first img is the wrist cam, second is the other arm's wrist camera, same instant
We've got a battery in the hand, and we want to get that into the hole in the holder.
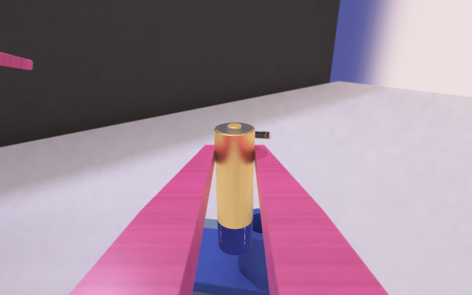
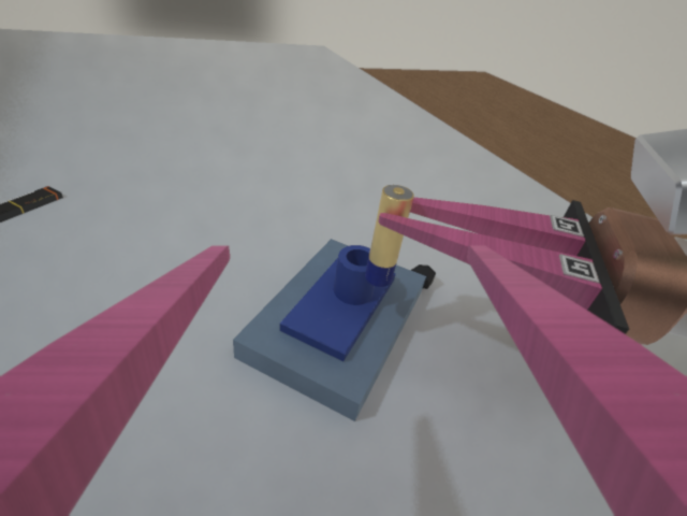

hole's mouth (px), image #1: [262, 222]
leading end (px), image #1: [235, 243]
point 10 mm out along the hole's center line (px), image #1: [263, 208]
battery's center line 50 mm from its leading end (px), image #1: [234, 158]
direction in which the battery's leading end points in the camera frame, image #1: [0.00, 0.92, 0.38]
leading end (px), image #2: [378, 277]
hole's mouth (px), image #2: [359, 257]
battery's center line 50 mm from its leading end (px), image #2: [393, 214]
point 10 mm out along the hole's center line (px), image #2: [361, 246]
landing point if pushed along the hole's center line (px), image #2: [378, 278]
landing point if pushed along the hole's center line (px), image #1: [235, 243]
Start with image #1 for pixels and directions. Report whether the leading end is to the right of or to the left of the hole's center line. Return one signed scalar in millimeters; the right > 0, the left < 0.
-15
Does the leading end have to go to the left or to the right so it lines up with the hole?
right
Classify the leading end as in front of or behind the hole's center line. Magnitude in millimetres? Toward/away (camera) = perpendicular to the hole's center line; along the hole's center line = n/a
in front, 18 mm
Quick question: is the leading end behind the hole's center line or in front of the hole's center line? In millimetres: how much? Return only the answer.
in front, 18 mm
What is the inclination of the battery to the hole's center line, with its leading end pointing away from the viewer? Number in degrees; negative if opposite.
0
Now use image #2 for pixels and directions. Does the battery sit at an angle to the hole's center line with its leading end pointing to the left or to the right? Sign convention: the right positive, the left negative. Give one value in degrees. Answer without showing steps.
0
